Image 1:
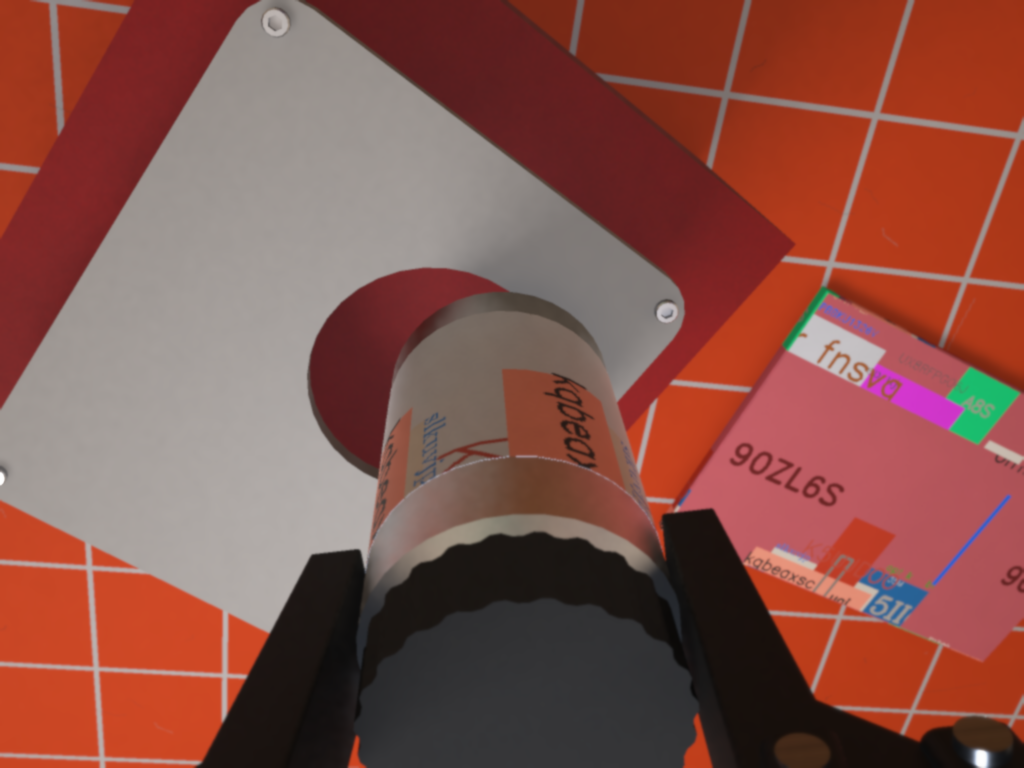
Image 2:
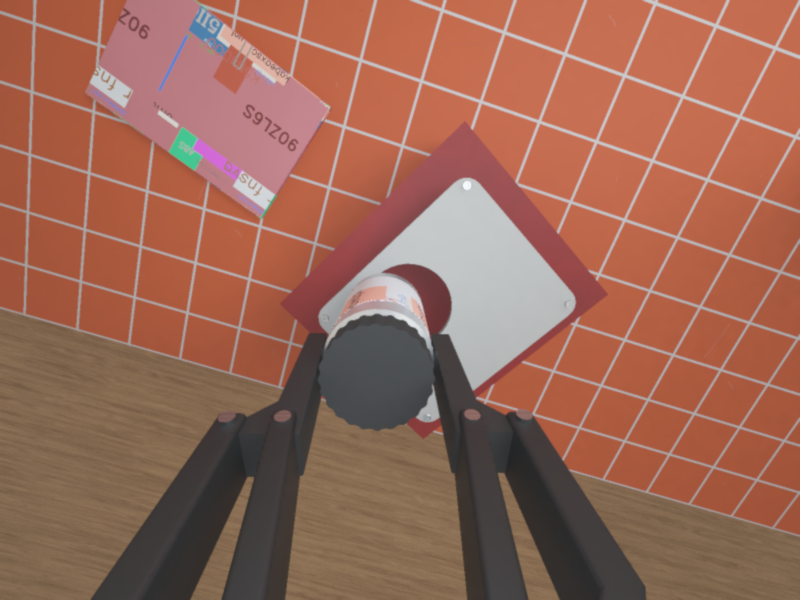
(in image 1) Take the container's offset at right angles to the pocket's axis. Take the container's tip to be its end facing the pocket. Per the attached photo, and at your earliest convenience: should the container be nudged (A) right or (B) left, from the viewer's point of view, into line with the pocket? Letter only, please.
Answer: B
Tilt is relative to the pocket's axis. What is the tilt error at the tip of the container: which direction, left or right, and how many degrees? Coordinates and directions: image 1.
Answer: Right, 2°
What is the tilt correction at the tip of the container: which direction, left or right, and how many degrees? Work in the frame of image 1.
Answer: Left, 2°
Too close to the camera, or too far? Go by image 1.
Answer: Too close.
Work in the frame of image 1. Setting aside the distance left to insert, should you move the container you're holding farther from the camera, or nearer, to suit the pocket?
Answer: Farther
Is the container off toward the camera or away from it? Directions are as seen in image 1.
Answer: toward
